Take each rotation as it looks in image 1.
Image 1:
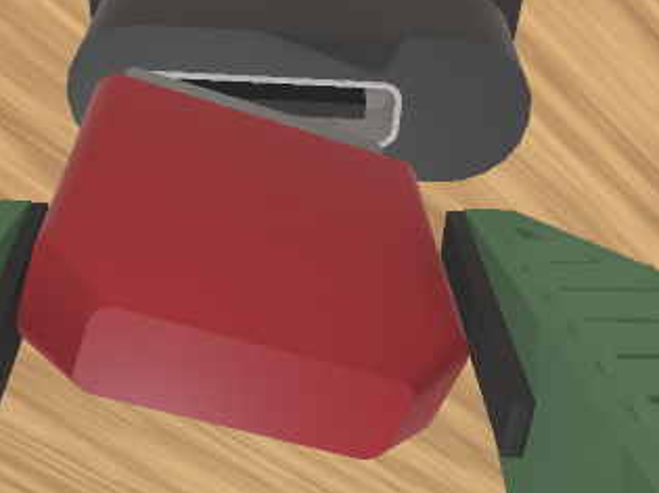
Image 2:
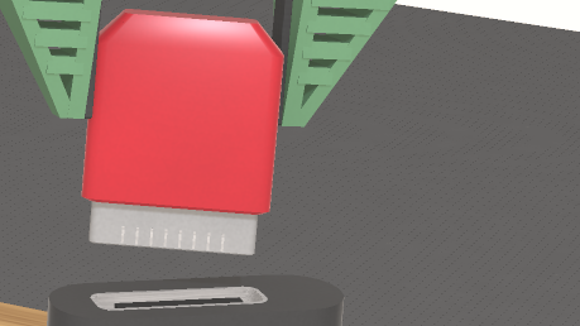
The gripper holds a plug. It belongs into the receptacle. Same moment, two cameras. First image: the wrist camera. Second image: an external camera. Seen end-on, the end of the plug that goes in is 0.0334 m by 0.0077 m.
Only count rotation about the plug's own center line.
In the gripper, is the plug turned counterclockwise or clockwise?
clockwise
